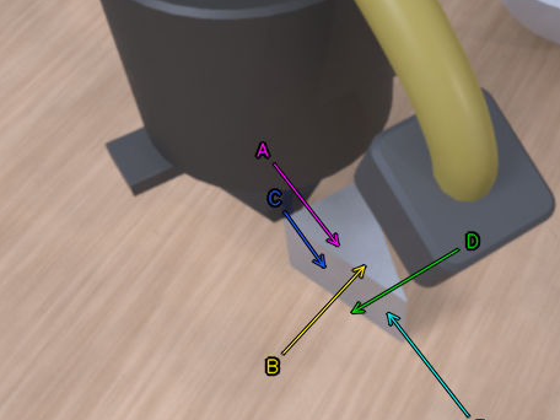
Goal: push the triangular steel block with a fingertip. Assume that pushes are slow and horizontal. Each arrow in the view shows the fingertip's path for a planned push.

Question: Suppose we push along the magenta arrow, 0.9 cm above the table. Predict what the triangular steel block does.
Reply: It slides along with almost no turn.

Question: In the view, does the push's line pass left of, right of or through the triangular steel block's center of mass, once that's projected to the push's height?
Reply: Through it

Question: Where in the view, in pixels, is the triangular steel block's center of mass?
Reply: [350, 254]

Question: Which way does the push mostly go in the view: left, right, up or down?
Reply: down

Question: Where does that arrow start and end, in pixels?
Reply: From [274, 163] to [337, 245]
